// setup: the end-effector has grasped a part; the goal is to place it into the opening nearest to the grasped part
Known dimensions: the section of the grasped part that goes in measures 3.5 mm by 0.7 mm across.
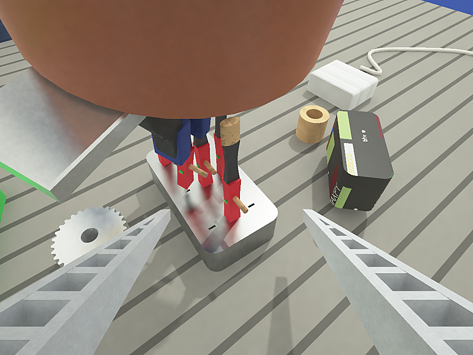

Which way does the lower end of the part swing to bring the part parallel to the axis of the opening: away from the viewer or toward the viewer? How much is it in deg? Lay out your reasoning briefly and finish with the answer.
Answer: Lower end at x=185, y=191
30 mm back along its center line: x=185, y=163
If it were straight, that would be at x=177, y=153
The difference has a component of 9.7 px toward the viewer
At about 1.45 px/mm, that's 9.7 / 1.45 = 6.7 mm
Its top leans asin(6.7 / 30) = 13° that way, so its lower end points away from the viewer
=> toward, 13 deg
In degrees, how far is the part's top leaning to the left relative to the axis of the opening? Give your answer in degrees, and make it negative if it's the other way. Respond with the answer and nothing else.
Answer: -5
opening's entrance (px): x=186, y=191
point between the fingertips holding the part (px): x=183, y=140
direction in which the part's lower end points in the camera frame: [-0.14, 0.49, 0.86]
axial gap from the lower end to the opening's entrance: 1.4 mm
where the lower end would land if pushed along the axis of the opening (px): x=186, y=193
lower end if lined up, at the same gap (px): x=186, y=189
